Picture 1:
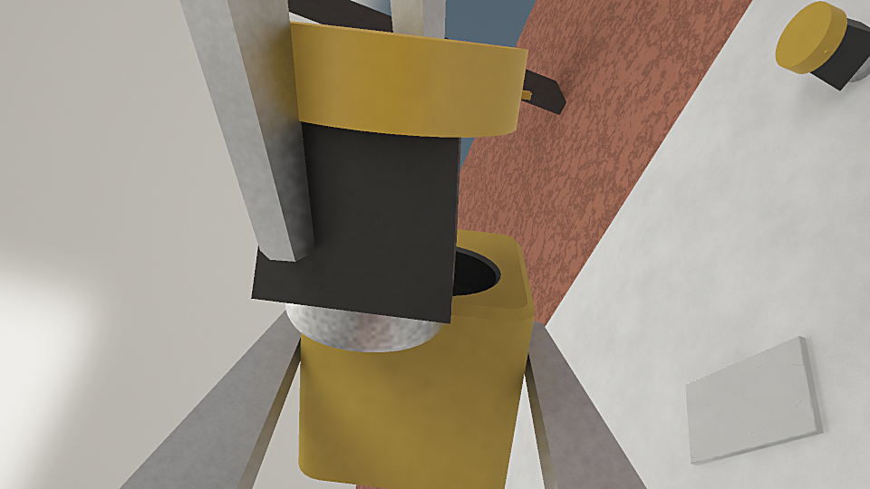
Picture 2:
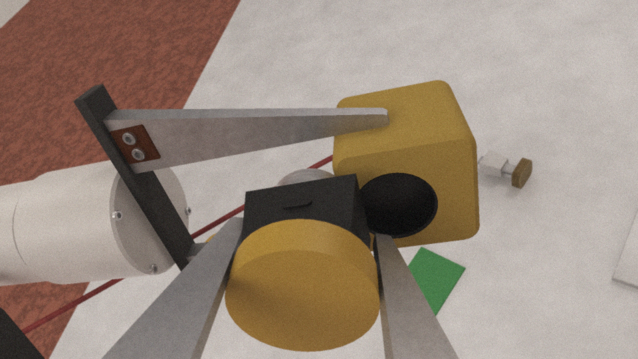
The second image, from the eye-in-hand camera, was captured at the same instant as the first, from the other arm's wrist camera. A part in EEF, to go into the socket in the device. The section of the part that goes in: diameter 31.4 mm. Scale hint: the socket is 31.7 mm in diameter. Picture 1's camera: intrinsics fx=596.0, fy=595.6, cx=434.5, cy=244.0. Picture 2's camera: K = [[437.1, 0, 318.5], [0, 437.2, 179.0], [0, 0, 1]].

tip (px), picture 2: [311, 199]
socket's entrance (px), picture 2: [395, 207]
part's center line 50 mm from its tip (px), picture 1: [388, 48]
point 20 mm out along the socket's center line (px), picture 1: [441, 188]
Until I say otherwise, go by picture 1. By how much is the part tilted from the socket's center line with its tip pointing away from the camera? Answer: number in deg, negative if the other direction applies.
-1
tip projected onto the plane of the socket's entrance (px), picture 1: [366, 320]
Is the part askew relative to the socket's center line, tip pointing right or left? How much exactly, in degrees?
left, 1°
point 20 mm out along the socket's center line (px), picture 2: [399, 241]
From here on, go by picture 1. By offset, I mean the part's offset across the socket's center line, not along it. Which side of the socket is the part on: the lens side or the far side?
the lens side
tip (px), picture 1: [367, 313]
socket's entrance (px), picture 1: [433, 266]
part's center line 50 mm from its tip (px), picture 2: [302, 299]
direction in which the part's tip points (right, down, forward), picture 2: [0.04, -0.58, 0.82]
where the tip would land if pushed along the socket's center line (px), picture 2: [312, 196]
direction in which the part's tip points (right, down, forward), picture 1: [-0.11, 0.94, 0.33]
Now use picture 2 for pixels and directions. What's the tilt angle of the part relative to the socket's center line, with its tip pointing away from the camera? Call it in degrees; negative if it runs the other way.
-1
